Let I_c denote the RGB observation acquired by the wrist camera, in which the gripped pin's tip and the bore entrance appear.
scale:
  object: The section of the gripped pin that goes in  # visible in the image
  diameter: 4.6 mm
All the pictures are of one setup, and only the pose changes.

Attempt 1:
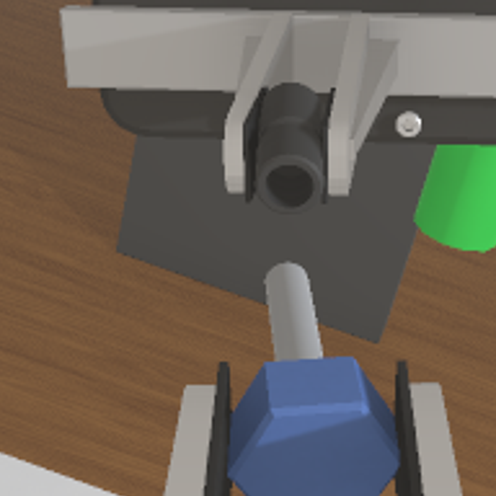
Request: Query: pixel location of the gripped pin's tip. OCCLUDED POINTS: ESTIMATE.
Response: [286, 279]

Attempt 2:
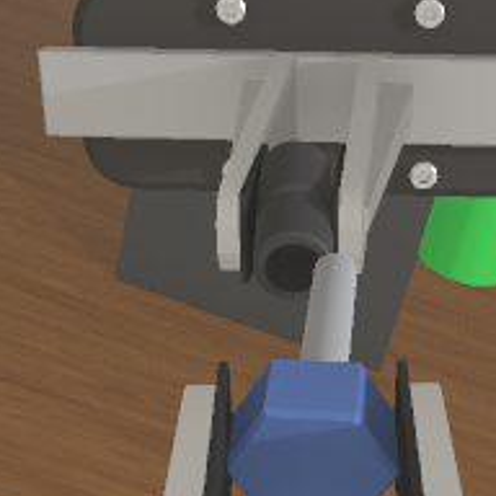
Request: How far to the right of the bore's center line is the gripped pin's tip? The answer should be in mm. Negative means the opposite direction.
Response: +5
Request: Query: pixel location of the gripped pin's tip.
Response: [336, 268]

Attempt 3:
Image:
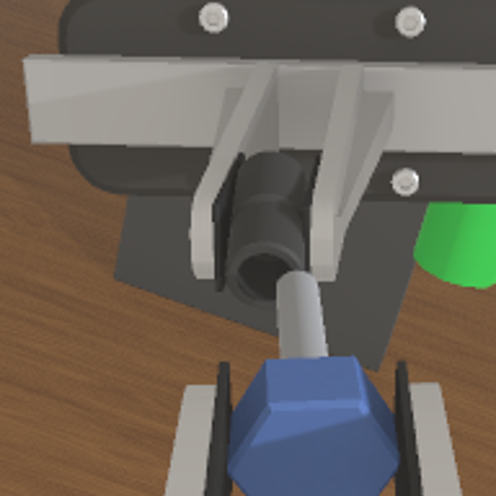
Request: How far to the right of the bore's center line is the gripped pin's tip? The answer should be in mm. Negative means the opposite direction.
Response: +3
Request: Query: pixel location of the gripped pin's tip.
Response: [296, 287]

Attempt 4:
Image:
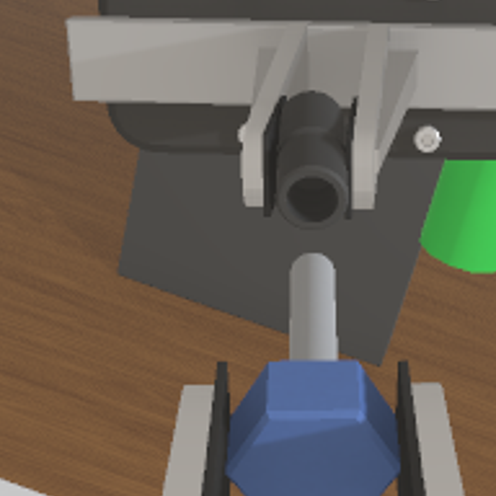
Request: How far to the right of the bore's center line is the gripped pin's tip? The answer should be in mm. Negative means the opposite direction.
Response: 0
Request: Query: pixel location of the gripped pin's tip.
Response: [312, 268]

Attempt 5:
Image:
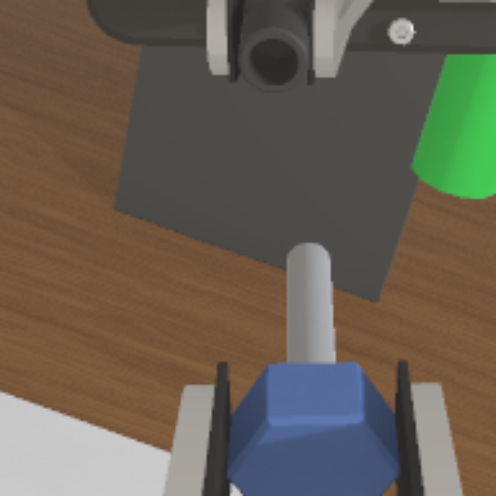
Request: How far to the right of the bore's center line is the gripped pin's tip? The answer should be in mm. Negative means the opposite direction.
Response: +5
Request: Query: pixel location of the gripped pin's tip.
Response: [308, 257]

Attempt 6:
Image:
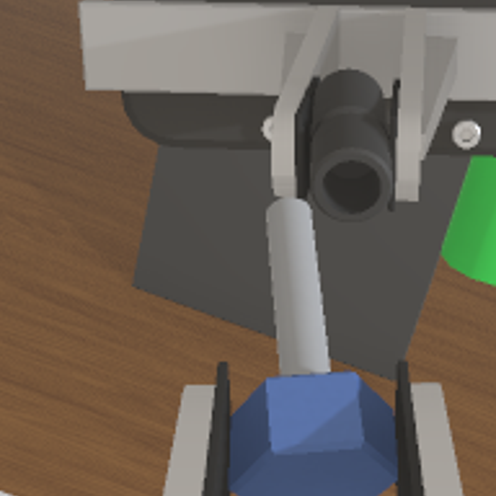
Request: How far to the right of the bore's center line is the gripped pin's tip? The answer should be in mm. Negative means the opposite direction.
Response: -6
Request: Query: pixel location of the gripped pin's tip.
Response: [288, 209]

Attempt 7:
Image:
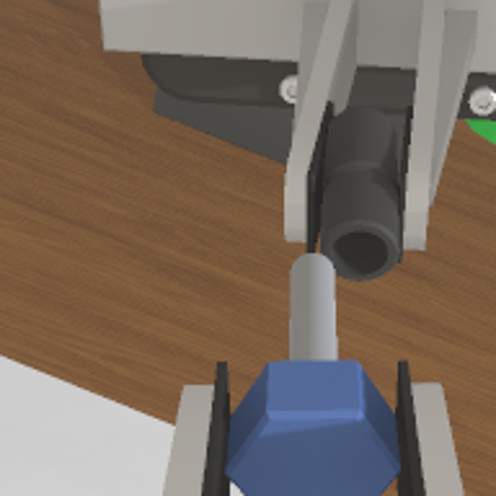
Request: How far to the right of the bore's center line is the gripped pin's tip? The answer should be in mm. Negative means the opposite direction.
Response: -5
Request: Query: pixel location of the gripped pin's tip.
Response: [312, 268]

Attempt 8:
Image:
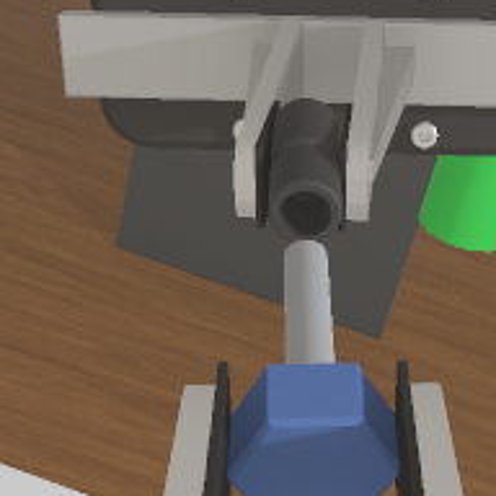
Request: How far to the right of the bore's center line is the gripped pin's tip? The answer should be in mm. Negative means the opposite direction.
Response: 0
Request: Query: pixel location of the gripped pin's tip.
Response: [305, 254]
